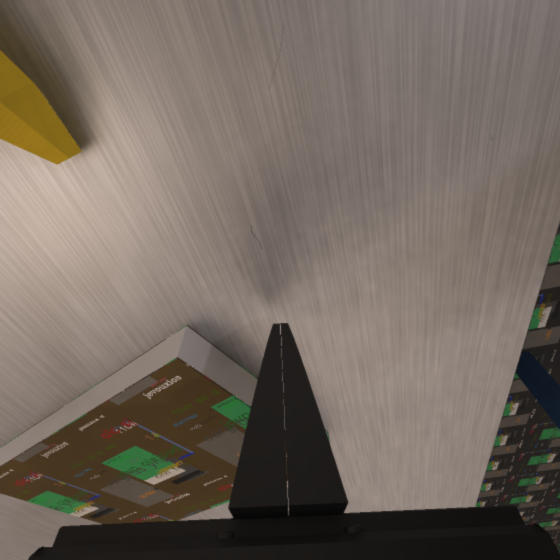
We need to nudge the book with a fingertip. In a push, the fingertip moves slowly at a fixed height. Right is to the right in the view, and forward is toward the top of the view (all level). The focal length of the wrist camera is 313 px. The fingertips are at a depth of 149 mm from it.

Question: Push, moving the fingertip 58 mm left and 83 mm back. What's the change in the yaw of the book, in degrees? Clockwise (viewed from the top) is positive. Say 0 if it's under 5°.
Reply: 0

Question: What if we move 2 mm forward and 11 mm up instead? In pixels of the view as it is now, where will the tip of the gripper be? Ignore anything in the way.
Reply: (281, 343)

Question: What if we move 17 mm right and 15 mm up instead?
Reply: (319, 352)

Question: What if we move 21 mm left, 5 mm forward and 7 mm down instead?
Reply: (237, 312)
